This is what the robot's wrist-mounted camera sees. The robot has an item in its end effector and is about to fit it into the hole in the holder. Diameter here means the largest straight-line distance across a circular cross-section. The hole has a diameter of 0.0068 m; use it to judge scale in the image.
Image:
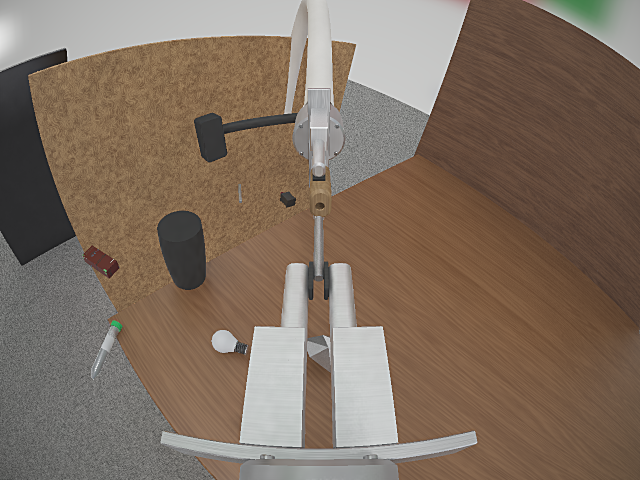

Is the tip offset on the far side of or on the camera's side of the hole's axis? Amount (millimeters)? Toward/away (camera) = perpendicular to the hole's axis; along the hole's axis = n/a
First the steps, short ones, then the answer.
Tip at (318, 218), hole at (319, 206)
Gap along the axis ≈ 20.5 mm
Pushed straight in, it lands at (318, 202)
Its miss has a component of 3.5 px towards the camera
Scale that way ≈ 1.08 px/mm
Offset = 3.5 / 1.08 = 3.2 mm
=> Camera's side, 3.2 mm

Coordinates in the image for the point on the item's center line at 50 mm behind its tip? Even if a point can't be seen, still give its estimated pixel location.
(318, 270)

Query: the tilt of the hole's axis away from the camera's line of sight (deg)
34°

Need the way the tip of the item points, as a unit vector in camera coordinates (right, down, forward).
[0.00, -0.65, 0.76]

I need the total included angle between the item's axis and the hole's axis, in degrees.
0°
